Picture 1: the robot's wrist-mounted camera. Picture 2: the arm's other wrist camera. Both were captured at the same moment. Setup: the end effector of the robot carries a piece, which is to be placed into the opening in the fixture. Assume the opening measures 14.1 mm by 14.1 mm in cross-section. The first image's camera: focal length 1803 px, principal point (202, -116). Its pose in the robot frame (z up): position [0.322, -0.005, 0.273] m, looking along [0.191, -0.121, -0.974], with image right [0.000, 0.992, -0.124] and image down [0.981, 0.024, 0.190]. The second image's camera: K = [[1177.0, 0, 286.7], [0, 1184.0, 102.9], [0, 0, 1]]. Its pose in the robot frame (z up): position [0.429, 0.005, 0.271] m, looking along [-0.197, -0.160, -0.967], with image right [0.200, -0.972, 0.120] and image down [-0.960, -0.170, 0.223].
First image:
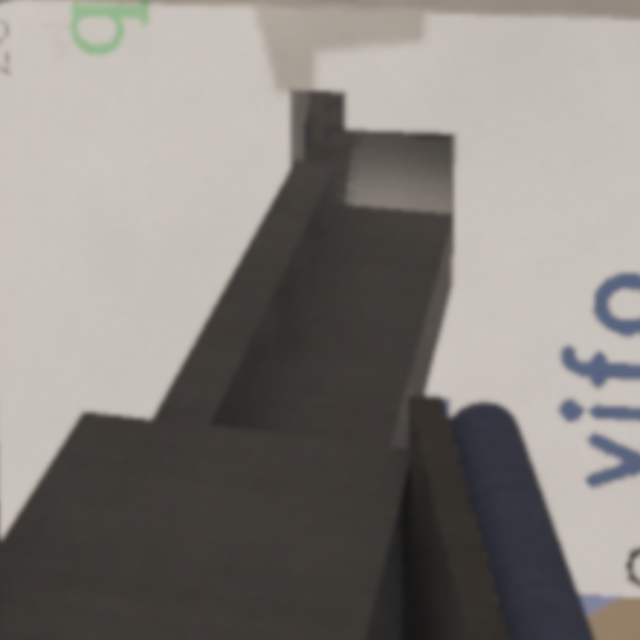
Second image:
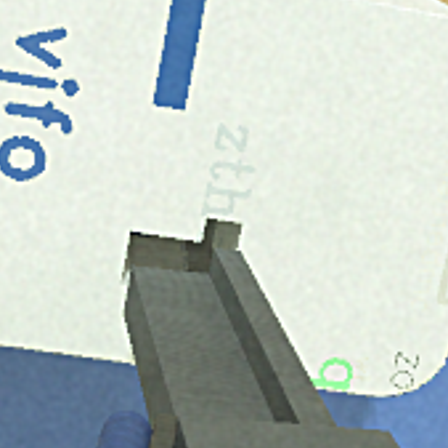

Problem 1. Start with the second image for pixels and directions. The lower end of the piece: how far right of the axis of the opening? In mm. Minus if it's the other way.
-0.3
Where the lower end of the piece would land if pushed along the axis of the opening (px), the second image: (176, 256)
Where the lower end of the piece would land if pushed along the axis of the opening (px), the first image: (378, 184)
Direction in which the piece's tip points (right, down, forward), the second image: [-0.23, -0.24, 0.94]
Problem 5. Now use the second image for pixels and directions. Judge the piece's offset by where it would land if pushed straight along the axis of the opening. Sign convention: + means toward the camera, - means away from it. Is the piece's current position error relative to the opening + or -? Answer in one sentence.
The error is +.
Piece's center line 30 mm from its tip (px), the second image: (224, 415)
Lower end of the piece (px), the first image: (374, 240)
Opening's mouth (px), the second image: (179, 266)
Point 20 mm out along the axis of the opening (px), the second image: (184, 329)
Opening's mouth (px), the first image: (371, 171)
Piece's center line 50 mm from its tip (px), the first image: (234, 605)
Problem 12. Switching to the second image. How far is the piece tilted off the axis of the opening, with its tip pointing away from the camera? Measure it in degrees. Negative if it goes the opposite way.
-1
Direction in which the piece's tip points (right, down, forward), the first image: [0.24, -0.19, 0.95]
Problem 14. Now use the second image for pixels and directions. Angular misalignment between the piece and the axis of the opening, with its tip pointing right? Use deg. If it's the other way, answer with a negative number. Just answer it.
-6
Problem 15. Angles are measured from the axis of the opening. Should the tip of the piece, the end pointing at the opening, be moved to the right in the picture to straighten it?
Yes
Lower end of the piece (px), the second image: (179, 293)
